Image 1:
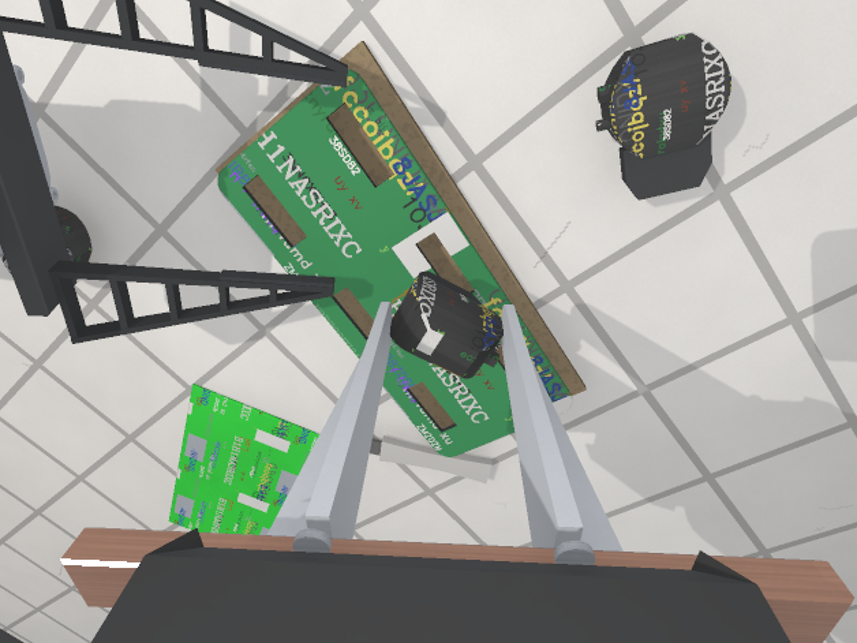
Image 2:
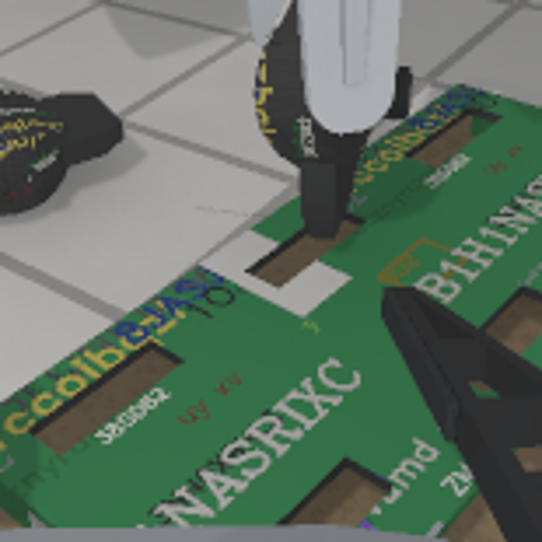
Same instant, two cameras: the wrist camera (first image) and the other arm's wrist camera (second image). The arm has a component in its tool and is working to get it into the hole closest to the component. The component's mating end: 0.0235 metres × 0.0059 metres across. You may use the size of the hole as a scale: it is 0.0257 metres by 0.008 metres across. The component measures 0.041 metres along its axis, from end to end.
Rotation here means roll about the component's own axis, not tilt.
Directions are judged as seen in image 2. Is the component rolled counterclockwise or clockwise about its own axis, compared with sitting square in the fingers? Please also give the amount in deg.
clockwise, 28°

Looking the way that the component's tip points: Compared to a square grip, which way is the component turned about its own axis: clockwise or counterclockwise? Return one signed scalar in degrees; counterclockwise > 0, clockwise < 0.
-28
